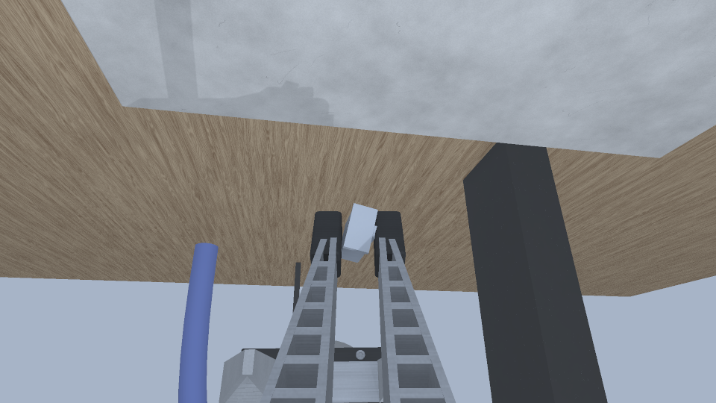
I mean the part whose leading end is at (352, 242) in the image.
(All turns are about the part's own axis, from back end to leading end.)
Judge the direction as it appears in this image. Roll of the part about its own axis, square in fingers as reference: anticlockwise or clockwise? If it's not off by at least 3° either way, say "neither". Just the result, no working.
Clockwise
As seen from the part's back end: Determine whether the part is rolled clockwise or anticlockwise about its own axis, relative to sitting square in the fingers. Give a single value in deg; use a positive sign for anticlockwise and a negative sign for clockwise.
-12
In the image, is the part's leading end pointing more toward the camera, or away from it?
Away
